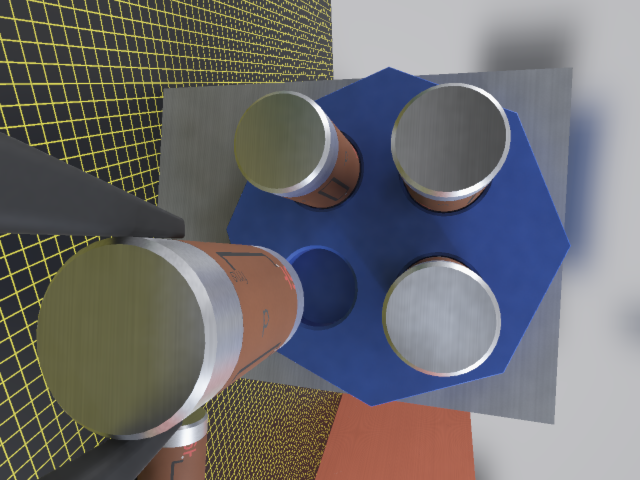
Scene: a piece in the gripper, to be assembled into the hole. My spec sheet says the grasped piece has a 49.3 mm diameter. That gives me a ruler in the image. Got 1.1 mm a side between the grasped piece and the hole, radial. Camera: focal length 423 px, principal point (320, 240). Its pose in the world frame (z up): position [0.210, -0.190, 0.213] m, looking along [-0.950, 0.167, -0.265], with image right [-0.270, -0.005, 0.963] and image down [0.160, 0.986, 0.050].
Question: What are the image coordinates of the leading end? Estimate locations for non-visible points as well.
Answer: (252, 300)
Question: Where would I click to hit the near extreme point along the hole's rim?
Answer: (352, 276)
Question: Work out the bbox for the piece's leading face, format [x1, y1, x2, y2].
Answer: [205, 250, 300, 350]
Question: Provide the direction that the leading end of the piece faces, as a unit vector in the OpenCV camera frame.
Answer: [0.19, 0.04, 0.98]
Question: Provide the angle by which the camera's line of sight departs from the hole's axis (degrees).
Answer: 16.9°
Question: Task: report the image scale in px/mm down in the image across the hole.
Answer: 1.5
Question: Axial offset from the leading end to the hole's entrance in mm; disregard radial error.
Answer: 89 mm
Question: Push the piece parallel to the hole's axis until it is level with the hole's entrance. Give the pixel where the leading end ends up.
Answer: (308, 283)
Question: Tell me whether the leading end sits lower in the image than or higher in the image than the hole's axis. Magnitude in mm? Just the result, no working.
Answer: Higher, 4 mm
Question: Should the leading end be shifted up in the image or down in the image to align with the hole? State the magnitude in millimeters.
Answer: Down, 4 mm
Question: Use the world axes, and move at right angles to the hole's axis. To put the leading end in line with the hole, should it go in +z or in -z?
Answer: +z
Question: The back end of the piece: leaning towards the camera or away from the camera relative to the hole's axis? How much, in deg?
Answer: Towards, 4.5°
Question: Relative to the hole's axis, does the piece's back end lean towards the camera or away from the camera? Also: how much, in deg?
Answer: Towards, 4.5°
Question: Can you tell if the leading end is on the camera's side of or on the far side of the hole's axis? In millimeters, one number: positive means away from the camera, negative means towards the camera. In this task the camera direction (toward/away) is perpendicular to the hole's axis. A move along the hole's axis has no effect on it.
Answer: 4
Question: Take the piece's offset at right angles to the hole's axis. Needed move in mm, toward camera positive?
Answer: 4 mm
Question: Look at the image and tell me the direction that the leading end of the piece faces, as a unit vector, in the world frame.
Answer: [-0.98, 0.20, -0.07]
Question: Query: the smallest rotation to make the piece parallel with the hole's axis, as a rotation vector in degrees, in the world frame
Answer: [1, 4, 2]
